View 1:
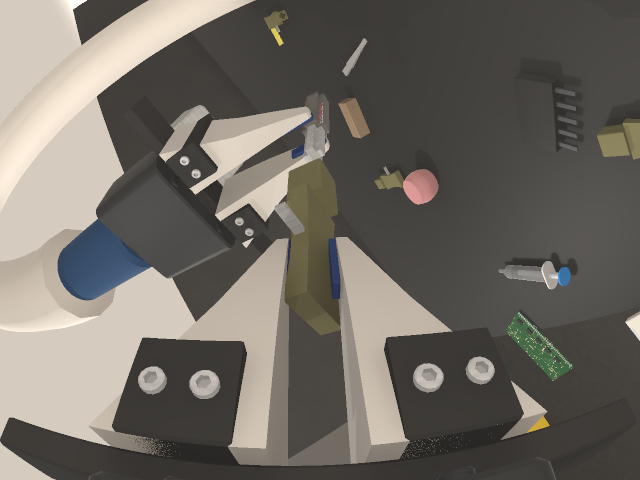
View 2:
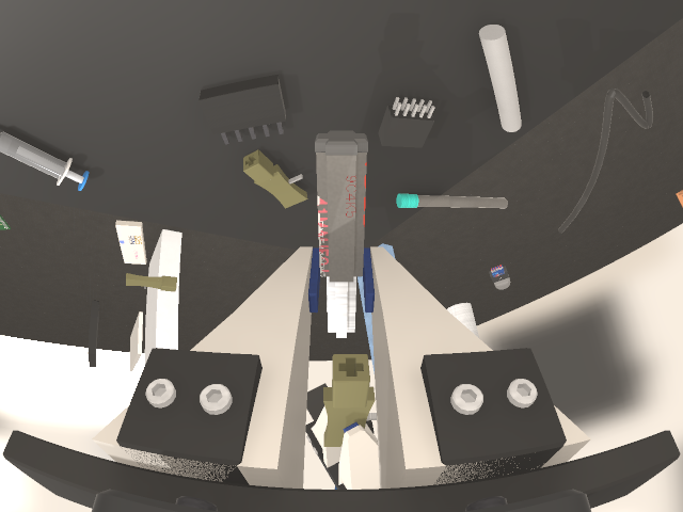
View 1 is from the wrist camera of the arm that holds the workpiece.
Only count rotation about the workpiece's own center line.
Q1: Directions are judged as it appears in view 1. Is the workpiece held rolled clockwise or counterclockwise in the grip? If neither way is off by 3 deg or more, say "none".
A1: Counterclockwise
